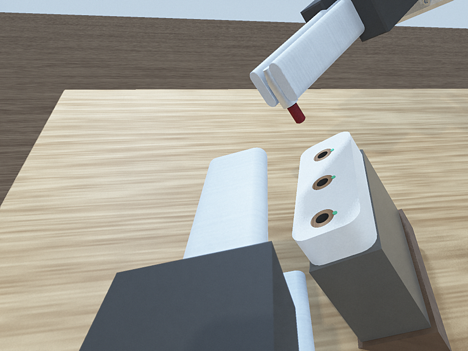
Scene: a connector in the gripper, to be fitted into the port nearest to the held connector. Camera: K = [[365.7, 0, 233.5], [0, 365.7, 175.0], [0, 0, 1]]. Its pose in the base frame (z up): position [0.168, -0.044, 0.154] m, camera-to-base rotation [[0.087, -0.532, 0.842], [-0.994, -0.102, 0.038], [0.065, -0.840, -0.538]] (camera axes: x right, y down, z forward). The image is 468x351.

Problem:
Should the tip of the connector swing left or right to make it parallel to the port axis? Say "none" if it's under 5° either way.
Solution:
none

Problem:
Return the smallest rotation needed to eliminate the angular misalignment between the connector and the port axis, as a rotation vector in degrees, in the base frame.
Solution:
[0, 0, 0]

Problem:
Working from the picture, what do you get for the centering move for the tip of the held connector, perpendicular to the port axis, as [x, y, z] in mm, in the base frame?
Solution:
[0.1, 0.1, -0.1]

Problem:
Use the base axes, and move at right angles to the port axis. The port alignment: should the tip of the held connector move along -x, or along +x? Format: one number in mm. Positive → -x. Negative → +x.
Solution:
0

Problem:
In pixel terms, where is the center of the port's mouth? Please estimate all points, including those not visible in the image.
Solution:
(322, 154)

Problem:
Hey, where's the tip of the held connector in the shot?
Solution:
(301, 121)

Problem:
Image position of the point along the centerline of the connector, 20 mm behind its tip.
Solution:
(281, 89)

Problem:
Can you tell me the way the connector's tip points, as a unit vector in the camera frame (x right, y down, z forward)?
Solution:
[0.57, 0.76, 0.33]

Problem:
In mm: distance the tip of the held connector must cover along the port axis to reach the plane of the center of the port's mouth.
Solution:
22 mm

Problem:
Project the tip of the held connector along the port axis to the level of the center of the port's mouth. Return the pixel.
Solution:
(322, 154)

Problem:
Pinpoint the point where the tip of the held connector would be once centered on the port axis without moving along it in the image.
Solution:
(301, 121)

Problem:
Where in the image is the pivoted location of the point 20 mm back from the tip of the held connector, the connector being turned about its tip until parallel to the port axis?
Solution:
(281, 89)
